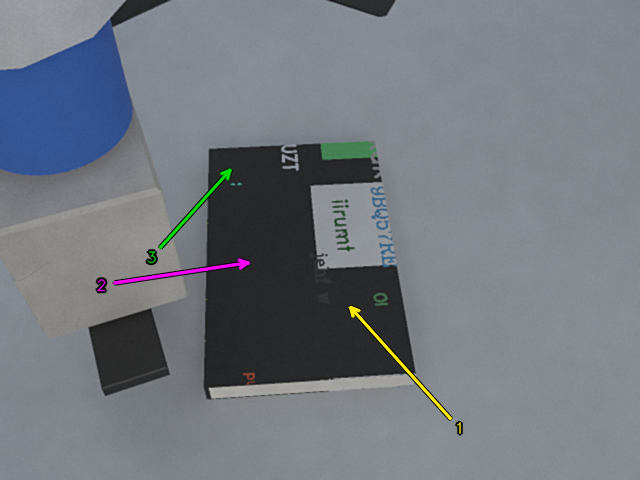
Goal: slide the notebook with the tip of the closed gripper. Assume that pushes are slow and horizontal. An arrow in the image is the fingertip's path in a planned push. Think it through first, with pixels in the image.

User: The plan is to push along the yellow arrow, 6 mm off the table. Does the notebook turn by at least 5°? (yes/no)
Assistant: Center of mass: (300, 255)
Path: (450, 418) to (350, 307)
Looking along the push, its line passes 1 mm right of the center of mass.
That leaves almost no lever to turn it.
Answer: no
